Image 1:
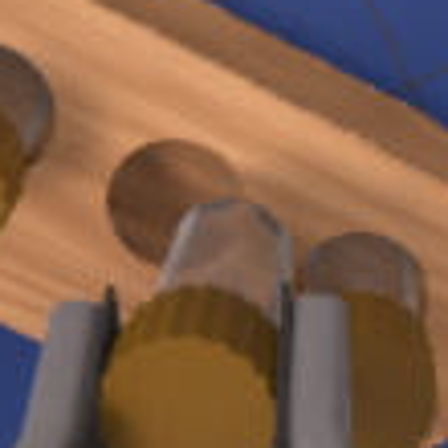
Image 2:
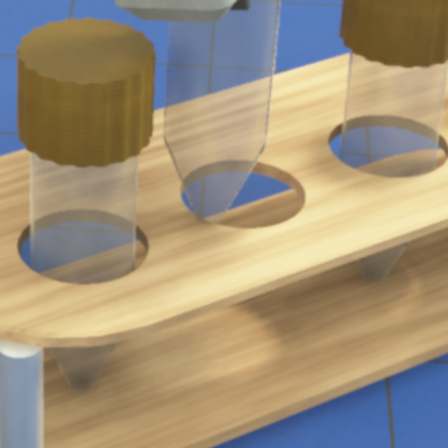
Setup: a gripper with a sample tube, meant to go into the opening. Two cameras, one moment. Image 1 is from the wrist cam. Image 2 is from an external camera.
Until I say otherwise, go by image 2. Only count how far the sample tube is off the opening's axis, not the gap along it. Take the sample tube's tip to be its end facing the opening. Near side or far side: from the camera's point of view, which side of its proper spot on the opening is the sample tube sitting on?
Near side

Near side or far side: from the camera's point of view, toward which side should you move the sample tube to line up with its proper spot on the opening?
Far side

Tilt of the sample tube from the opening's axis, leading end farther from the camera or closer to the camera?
Closer

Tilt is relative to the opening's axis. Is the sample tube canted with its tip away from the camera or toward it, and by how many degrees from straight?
Tip toward the camera, 2°

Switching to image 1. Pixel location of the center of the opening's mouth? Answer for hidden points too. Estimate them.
[176, 205]

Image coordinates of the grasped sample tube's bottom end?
[243, 214]

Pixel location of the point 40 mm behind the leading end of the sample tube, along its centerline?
[193, 393]

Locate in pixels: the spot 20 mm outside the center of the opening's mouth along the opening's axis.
[154, 283]

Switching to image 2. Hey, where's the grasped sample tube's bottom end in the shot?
[208, 217]

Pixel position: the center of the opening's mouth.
[242, 193]

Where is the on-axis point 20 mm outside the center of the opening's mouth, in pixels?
[253, 42]

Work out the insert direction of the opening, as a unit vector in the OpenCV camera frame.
[-0.01, 0.86, 0.51]

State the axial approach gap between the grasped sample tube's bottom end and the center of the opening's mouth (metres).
0.0002 m

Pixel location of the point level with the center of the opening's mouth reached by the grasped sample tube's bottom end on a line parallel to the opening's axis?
[208, 218]

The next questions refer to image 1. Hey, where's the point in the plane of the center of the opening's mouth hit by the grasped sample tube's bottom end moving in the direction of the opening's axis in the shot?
[243, 213]
